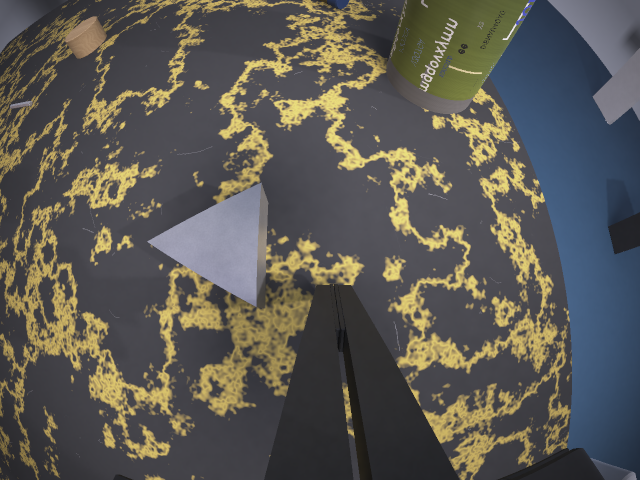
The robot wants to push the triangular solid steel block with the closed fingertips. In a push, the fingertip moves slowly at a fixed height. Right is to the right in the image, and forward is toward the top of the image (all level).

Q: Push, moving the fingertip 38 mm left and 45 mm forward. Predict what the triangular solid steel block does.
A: It slides, and turns counterclockwise by about 15° (seen from above).
